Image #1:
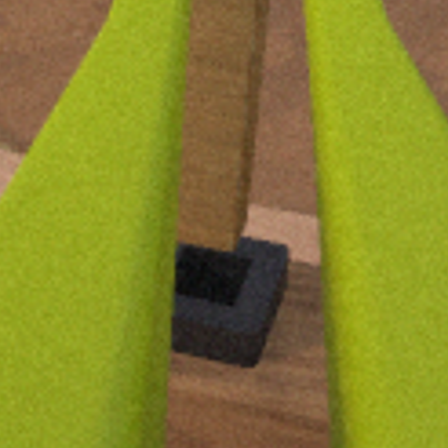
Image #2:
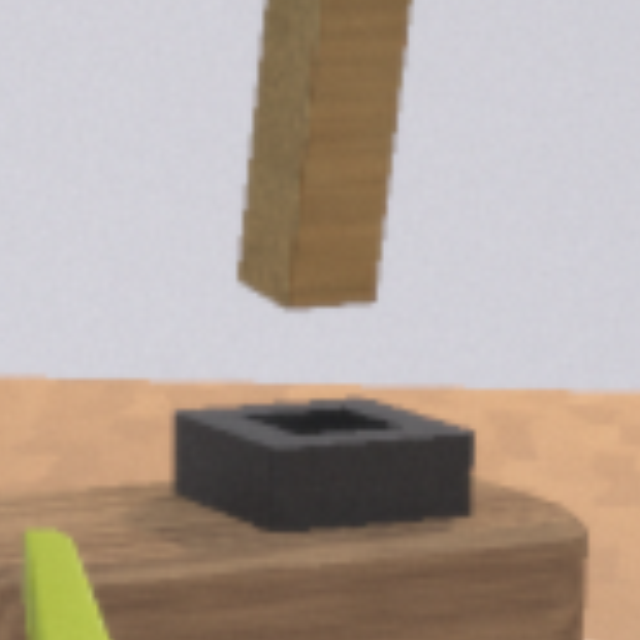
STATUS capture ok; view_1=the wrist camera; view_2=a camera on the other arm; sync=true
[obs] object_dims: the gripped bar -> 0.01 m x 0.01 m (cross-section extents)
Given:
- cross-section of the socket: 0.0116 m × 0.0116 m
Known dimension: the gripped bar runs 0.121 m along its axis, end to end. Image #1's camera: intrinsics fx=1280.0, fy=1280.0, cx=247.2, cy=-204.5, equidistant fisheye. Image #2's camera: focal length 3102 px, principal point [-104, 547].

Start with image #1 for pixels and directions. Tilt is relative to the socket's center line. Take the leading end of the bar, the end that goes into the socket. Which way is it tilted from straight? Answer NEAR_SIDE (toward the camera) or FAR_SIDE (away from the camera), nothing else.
NEAR_SIDE
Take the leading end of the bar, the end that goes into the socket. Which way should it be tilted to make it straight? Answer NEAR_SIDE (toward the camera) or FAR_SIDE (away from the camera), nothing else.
FAR_SIDE
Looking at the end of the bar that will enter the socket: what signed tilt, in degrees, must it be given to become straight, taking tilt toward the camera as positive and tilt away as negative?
-10°
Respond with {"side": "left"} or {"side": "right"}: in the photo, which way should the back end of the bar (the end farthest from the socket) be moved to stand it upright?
{"side": "left"}
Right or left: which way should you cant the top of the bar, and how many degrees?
Left, 3 degrees
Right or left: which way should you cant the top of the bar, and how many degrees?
Left, 3 degrees
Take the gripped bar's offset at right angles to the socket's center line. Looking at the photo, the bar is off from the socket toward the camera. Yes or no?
Yes
